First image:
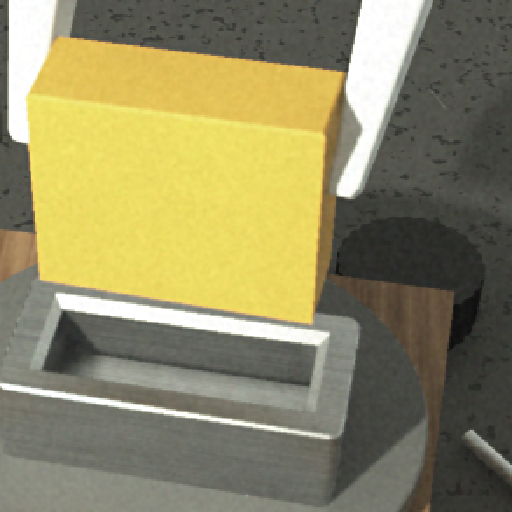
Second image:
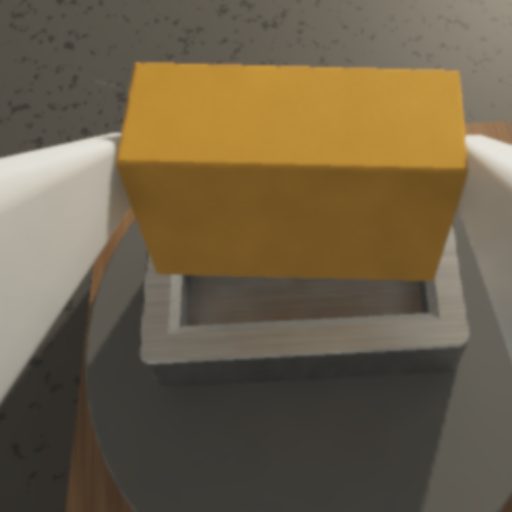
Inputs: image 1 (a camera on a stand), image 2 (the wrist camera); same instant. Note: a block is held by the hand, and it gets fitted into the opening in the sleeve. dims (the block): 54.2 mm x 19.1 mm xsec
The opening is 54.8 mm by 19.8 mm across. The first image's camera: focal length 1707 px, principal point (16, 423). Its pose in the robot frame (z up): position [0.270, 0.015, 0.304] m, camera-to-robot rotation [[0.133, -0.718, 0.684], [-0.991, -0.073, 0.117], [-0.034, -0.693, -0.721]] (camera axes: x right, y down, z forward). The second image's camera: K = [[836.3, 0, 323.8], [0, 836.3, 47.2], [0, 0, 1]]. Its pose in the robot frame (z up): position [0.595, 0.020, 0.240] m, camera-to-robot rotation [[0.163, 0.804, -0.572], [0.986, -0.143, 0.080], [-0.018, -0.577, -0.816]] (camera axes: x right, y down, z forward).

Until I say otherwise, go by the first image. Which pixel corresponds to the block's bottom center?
(185, 271)
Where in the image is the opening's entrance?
(180, 351)
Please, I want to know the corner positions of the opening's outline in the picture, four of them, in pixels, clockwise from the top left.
(62, 301), (319, 338), (306, 404), (40, 363)
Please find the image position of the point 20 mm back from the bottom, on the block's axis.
(184, 192)
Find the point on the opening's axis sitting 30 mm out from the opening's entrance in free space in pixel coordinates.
(185, 239)
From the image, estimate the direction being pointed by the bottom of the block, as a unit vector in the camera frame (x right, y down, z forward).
[0.07, 0.68, 0.73]
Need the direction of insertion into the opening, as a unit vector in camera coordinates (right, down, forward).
[0.03, 0.69, 0.72]
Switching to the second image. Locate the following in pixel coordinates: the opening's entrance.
(302, 272)
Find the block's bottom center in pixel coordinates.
(297, 233)
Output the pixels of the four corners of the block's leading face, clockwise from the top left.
(171, 189), (425, 195), (431, 279), (160, 272)
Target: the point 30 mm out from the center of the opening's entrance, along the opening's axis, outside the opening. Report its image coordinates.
(296, 217)
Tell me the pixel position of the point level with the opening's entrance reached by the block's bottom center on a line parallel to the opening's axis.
(301, 272)
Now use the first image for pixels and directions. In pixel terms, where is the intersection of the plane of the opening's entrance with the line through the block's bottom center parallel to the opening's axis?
(181, 351)
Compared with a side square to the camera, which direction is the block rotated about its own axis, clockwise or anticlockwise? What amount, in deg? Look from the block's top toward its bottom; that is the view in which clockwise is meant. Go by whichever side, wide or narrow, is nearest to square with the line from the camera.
14° clockwise
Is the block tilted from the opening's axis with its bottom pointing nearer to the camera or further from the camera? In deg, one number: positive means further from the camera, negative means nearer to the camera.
1
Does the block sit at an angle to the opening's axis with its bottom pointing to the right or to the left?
Right
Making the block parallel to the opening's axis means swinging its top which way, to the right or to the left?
Right
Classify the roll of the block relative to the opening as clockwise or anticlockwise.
Clockwise
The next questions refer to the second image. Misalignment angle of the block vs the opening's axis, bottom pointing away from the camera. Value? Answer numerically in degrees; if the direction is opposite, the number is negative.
-1
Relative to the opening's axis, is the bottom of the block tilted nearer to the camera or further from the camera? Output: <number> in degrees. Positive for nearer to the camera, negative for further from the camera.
1
